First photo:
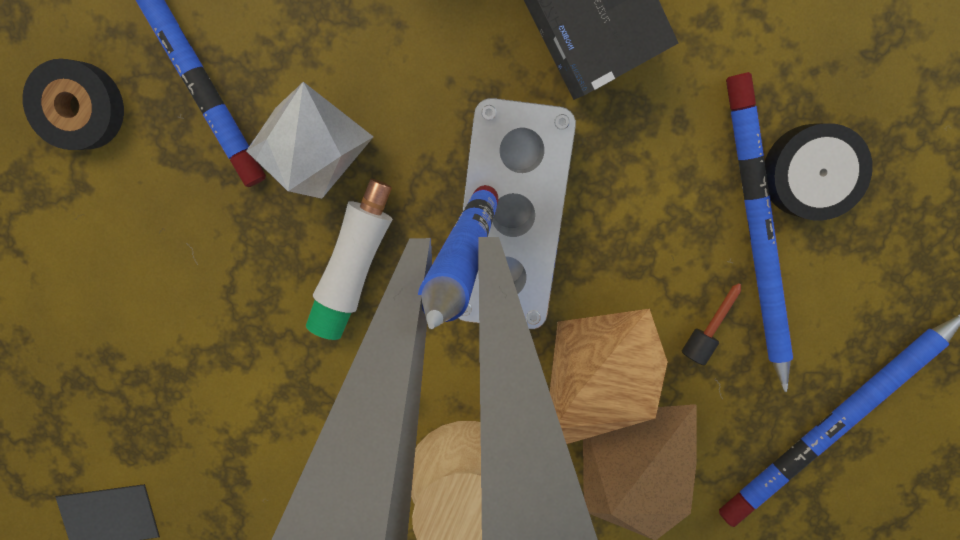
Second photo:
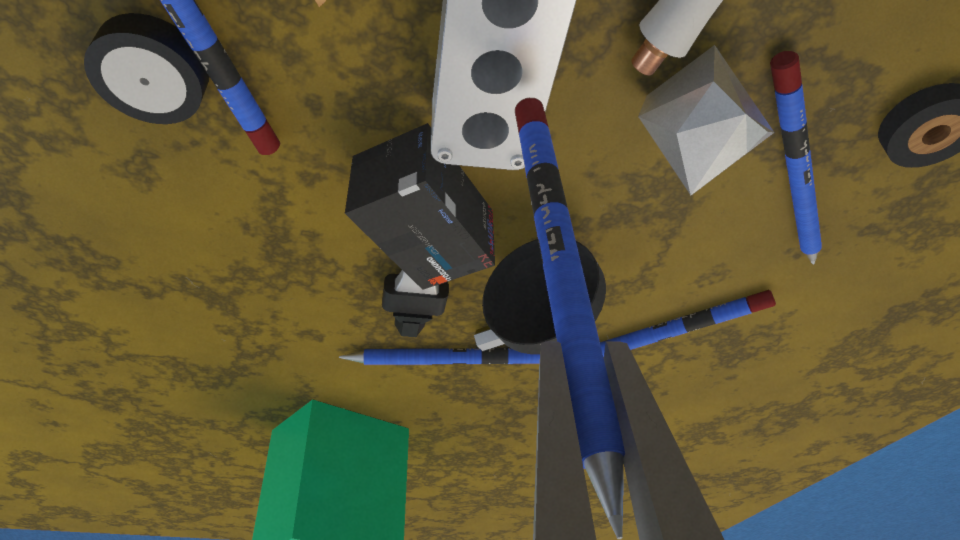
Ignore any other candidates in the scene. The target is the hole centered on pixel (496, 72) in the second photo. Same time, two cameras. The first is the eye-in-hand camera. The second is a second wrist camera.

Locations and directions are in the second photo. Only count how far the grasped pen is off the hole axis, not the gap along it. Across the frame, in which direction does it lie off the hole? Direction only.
right

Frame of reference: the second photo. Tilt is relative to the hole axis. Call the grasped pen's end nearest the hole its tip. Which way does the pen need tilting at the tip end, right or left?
Right

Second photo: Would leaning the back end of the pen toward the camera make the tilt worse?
Yes

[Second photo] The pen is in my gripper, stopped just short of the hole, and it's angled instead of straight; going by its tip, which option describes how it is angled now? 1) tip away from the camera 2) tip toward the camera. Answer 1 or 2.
1

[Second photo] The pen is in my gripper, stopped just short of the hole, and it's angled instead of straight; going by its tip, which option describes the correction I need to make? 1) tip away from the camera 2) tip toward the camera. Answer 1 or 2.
2

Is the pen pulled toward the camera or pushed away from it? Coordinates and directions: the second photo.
pushed

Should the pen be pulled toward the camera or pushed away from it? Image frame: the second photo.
pulled
